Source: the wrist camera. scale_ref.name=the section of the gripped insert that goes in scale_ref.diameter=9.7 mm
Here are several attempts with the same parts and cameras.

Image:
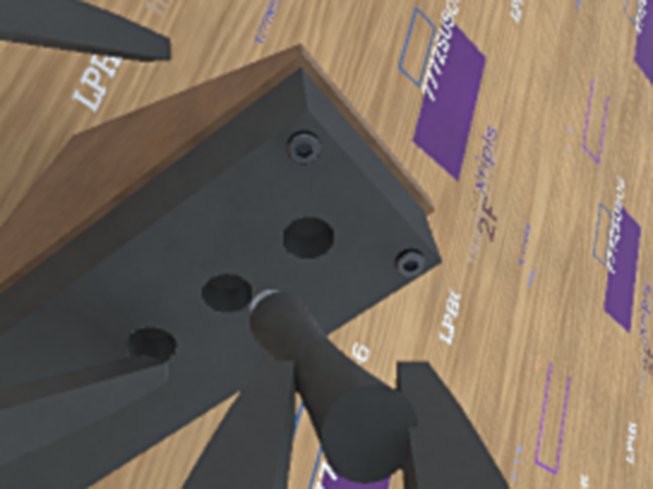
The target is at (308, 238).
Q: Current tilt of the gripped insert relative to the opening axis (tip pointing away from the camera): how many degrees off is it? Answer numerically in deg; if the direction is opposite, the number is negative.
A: +28
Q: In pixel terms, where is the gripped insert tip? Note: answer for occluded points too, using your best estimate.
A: (272, 312)
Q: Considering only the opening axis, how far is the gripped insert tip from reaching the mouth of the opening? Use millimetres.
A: 12.6 mm

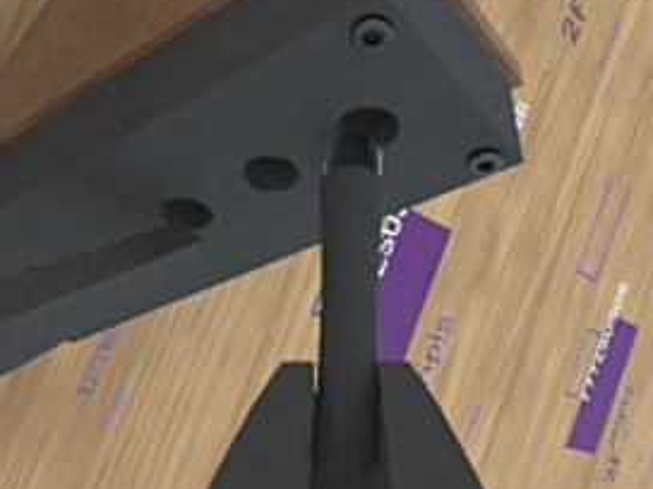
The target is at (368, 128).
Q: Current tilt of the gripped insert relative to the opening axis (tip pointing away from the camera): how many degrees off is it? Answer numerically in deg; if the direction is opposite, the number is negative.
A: +1
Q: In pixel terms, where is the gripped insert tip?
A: (353, 150)
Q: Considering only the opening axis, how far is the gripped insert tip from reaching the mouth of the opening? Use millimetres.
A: 1.7 mm

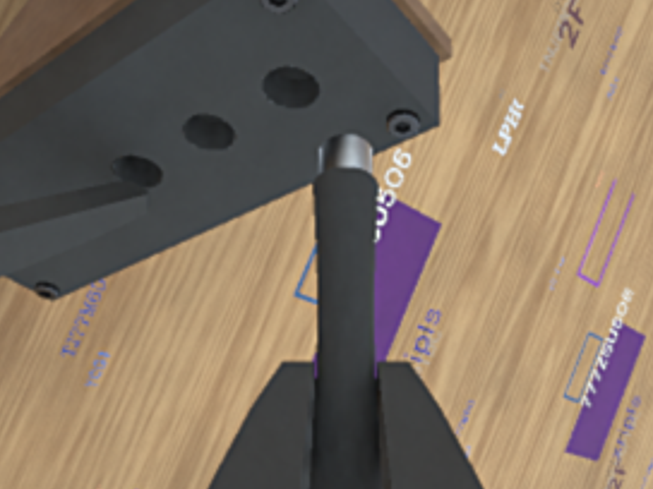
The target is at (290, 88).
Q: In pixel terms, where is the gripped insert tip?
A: (345, 151)
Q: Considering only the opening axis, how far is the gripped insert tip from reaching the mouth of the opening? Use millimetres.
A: 15.6 mm
